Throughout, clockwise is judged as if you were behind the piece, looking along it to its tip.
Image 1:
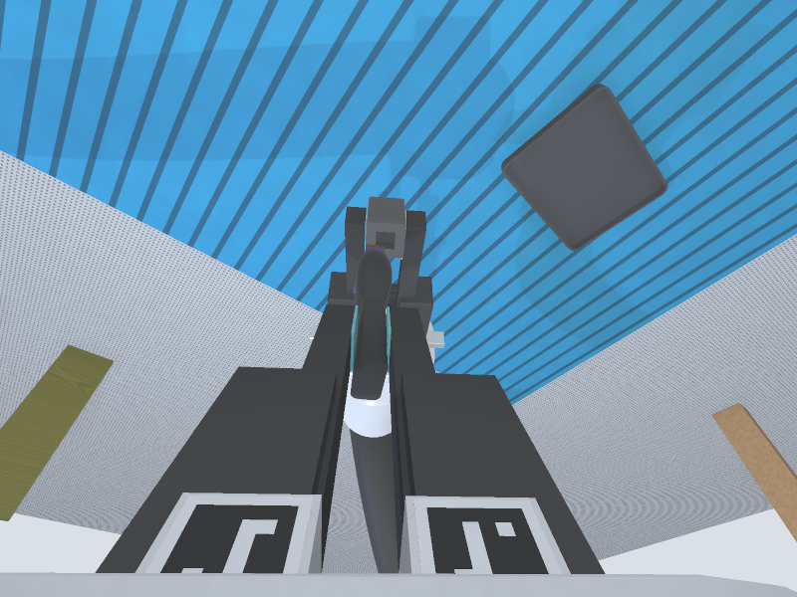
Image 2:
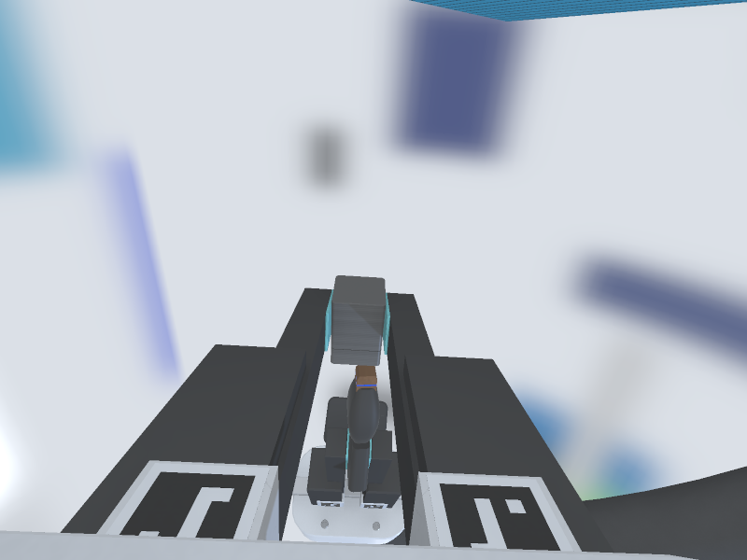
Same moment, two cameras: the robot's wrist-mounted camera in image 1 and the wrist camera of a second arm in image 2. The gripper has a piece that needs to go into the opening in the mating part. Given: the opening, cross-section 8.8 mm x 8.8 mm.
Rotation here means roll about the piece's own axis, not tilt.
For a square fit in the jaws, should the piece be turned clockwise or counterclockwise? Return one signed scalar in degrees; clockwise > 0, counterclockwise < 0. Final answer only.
-6
